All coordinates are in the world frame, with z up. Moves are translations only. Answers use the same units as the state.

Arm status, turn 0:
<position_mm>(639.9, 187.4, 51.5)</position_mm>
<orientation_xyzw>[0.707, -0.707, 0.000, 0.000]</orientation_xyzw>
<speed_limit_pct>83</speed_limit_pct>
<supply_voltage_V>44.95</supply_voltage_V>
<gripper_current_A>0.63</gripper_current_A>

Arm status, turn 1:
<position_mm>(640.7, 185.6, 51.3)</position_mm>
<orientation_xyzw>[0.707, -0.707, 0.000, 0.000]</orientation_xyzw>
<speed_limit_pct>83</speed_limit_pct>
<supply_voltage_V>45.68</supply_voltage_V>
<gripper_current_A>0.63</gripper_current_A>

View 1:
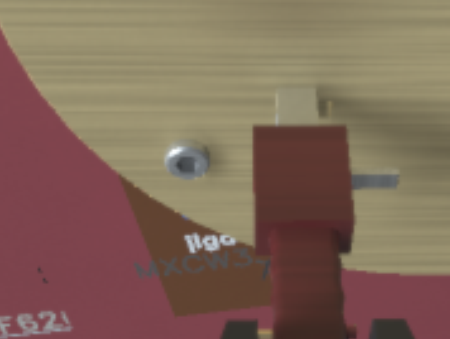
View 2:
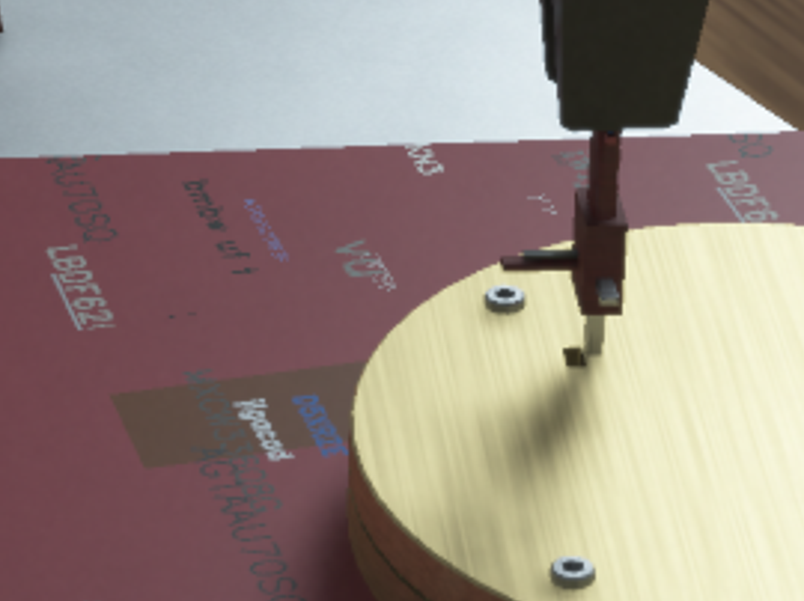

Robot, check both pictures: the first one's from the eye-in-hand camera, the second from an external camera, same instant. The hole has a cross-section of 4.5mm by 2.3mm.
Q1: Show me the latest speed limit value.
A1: 83%
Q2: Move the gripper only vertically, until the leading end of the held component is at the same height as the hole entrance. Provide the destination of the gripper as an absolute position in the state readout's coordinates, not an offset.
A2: (640.7, 185.6, 50.9)
